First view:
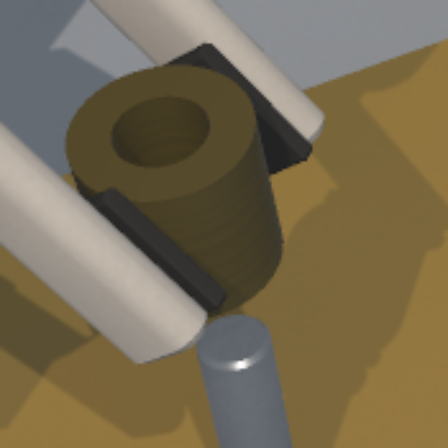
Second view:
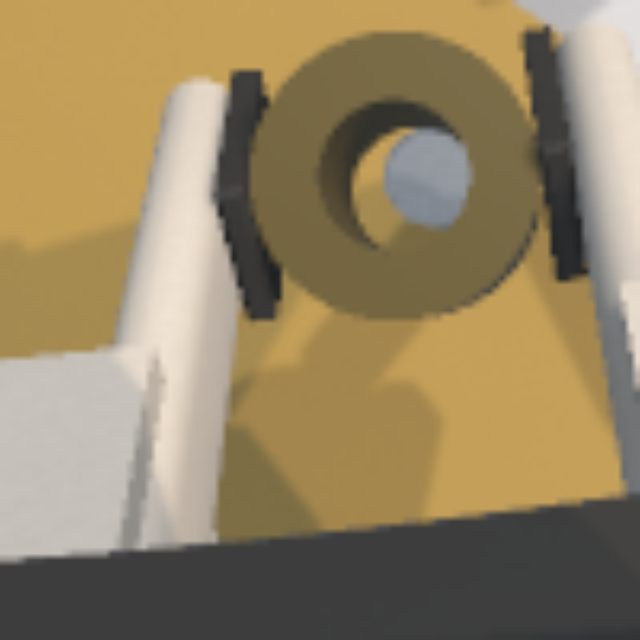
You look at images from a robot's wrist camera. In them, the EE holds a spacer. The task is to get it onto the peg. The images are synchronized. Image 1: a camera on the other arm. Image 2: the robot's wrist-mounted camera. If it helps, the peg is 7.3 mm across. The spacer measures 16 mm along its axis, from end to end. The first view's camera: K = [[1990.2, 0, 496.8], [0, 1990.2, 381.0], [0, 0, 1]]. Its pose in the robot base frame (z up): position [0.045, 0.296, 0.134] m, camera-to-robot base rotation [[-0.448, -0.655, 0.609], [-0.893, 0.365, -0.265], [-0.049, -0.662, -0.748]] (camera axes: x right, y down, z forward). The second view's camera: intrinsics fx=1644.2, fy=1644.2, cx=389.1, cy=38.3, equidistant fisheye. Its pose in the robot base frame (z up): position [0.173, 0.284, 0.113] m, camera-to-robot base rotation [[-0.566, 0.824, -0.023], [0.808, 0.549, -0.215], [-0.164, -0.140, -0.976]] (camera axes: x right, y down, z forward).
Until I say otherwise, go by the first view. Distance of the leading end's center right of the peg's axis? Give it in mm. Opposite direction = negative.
-1.7
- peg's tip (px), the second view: (431,175)
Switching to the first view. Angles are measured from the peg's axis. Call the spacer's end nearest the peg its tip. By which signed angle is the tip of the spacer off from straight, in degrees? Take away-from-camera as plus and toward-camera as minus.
+3°
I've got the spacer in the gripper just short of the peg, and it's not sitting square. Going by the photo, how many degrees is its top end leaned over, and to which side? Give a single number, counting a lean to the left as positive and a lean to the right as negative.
2°
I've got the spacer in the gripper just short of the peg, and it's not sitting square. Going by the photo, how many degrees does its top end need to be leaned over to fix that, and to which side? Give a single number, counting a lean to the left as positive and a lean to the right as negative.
-2°
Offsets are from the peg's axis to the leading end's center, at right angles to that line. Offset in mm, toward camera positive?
-0.7 mm
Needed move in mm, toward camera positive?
0.7 mm
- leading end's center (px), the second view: (417,192)
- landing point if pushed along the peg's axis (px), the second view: (440,199)
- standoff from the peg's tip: 11.3 mm
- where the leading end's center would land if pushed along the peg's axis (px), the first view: (214,337)
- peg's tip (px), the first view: (232,338)
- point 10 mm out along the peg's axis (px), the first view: (216,265)
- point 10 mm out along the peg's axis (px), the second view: (410,167)
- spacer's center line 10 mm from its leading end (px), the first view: (174,179)
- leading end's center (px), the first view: (195,254)
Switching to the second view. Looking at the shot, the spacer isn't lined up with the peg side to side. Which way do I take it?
Left
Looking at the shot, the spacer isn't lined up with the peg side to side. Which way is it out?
Right
